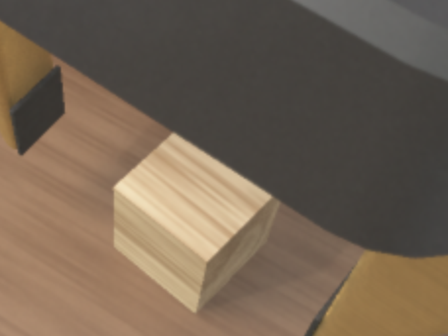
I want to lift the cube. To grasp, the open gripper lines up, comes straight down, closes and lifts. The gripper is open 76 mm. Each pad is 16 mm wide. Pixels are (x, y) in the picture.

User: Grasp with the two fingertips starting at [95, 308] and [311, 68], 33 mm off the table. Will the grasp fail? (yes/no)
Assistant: yes
